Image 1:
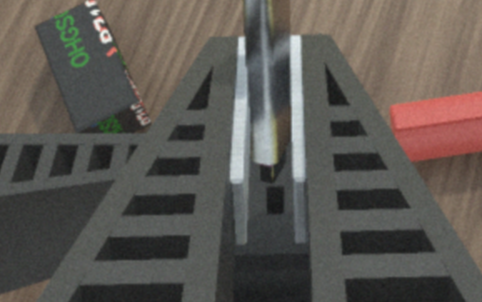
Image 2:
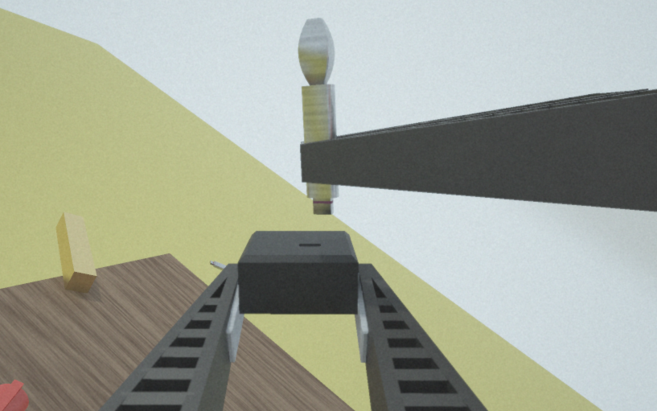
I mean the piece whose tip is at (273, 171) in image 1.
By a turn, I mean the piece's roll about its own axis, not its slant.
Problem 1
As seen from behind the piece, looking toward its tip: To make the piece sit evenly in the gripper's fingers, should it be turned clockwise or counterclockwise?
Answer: counterclockwise
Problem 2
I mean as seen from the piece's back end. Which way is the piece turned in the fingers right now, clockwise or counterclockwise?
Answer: clockwise
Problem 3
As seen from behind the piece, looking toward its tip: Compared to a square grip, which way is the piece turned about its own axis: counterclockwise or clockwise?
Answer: clockwise
